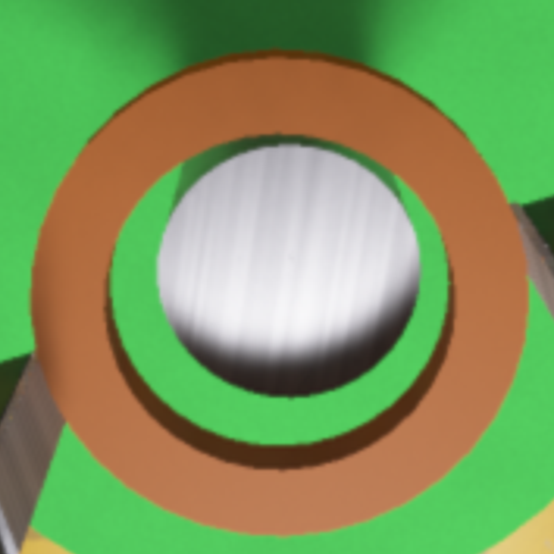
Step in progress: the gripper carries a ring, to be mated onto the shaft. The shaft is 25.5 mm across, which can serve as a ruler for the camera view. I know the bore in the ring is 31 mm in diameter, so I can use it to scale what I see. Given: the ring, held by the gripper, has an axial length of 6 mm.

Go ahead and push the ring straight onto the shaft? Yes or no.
Yes. It's lined up and straight, so push it straight on.
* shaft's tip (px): (289, 274)
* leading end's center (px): (280, 287)
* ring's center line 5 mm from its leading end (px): (280, 303)
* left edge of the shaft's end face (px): (158, 278)
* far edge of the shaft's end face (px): (293, 398)
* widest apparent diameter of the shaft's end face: 263 px
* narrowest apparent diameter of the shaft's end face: 251 px
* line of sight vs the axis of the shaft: 16°
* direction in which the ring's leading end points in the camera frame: [-0.02, -0.24, 0.97]
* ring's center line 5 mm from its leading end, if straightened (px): (280, 303)
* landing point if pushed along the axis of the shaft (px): (279, 265)
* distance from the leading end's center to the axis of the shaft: 1.3 mm
